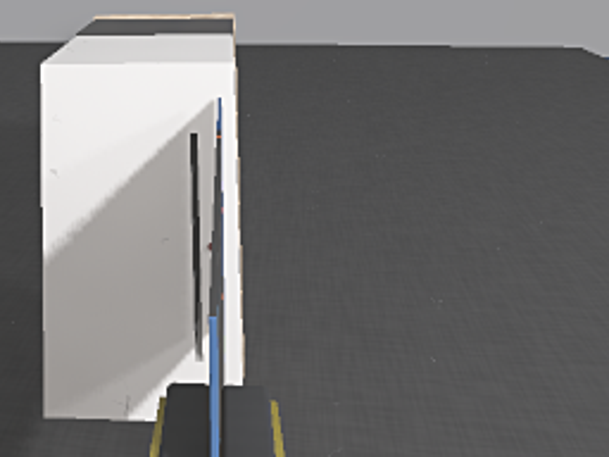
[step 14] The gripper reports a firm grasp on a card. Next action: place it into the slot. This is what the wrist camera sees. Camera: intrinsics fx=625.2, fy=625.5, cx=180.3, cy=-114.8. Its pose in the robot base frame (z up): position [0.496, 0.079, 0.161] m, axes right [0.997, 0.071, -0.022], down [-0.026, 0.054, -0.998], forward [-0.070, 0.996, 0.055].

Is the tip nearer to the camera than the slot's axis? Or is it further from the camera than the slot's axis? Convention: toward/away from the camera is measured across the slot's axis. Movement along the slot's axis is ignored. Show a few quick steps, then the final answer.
Tip at (221, 209), slot at (196, 246)
Gap along the axis ≈ 2.8 mm
Pushed straight in, it lands at (221, 203)
Its miss has a component of 44.5 px nearer to the camera
Scale that way ≈ 4.12 px/mm
Offset = 44.5 / 4.12 = 10.8 mm
Answer: Nearer

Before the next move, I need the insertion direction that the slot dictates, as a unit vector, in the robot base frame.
[0.00, 1.00, 0.00]

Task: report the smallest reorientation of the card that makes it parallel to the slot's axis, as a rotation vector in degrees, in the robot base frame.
[0, 0, 0]

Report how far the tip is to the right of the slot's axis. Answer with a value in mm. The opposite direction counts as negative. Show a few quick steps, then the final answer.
Tip at (221, 209), slot at (196, 246)
Gap along the axis ≈ 2.8 mm
Pushed straight in, it lands at (221, 203)
Its miss has a component of 22.7 px to the right
Scale that way ≈ 4.03 px/mm
Offset = 22.7 / 4.03 = 5.6 mm
Answer: +5.6

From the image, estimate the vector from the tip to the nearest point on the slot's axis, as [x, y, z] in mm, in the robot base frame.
[-6.5, 0.0, -10.3]

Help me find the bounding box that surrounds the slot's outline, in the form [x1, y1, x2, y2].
[190, 135, 202, 359]

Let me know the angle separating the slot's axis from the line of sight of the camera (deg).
27°

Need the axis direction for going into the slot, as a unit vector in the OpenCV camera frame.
[0.07, 0.05, 1.00]

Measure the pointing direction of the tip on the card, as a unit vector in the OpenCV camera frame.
[0.07, 0.05, 1.00]

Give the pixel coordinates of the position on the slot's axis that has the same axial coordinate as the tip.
(195, 252)
